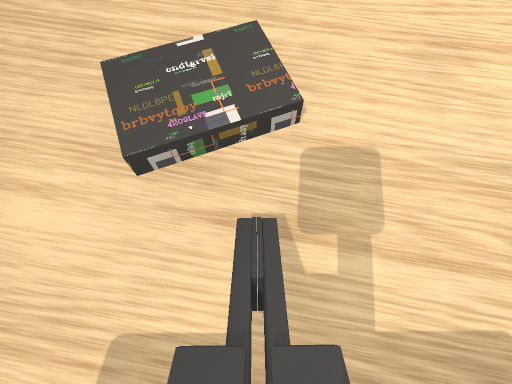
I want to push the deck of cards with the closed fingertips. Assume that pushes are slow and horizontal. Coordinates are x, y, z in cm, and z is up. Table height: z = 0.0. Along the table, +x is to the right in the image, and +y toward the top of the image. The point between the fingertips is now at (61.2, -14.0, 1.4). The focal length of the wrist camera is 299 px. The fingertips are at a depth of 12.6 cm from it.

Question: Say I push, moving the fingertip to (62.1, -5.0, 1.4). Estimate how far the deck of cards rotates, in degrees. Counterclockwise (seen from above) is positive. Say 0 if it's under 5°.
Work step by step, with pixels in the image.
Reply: The push goes from (256, 232) to (272, 74).
In the image, it goes mostly up.
The center of mass is at (201, 92). Projected to the push's height, it's at (199, 86).
The push's line passes right of the center of mass.
Pushing up, right of the center of mass, turns it counterclockwise.
Answer: 29

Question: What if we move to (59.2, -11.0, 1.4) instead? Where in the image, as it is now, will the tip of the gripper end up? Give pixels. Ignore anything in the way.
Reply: (214, 171)

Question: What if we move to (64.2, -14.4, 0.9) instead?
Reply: (327, 246)
